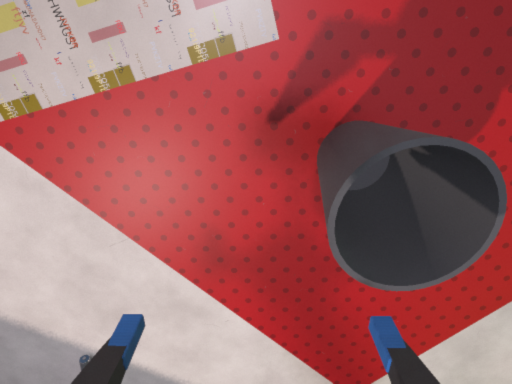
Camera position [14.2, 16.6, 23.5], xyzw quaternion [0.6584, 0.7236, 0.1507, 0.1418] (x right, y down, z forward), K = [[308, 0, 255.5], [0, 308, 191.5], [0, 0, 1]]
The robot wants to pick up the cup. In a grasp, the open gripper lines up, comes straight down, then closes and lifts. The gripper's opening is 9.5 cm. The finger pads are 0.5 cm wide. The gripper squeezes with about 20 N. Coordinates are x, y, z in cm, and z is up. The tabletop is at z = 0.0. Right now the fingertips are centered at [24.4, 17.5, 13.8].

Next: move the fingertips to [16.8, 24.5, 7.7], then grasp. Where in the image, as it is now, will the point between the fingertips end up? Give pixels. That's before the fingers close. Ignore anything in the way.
[406, 126]

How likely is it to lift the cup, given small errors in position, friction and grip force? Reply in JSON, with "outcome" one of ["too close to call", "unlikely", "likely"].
{"outcome": "unlikely"}

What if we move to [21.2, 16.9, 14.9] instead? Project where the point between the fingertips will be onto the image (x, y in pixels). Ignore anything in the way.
[249, 277]

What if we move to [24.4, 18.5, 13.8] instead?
[279, 322]

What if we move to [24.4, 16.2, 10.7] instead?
[231, 272]

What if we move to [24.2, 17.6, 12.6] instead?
[259, 297]

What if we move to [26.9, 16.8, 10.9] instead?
[239, 312]

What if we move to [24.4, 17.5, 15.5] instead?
[255, 357]

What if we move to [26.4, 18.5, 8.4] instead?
[270, 276]
